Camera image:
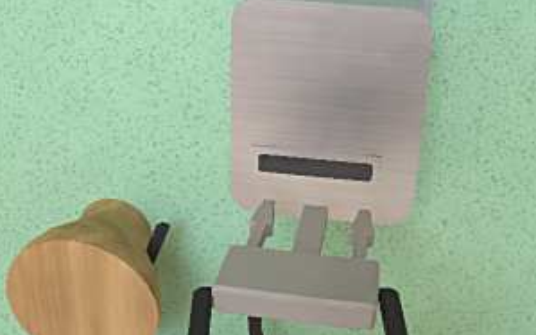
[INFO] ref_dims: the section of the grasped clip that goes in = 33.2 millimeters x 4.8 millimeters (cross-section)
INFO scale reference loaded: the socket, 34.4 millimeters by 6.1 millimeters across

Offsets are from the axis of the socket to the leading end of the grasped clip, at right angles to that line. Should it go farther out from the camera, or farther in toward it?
Farther in toward the camera, 5 mm.
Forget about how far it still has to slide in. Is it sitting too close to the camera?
No
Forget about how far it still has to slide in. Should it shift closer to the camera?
Yes
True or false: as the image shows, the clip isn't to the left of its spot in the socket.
True
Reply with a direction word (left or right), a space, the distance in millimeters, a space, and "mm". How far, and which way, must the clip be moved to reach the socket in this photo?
left 3 mm
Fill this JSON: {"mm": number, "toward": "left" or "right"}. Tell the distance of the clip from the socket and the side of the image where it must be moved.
{"mm": 3, "toward": "left"}
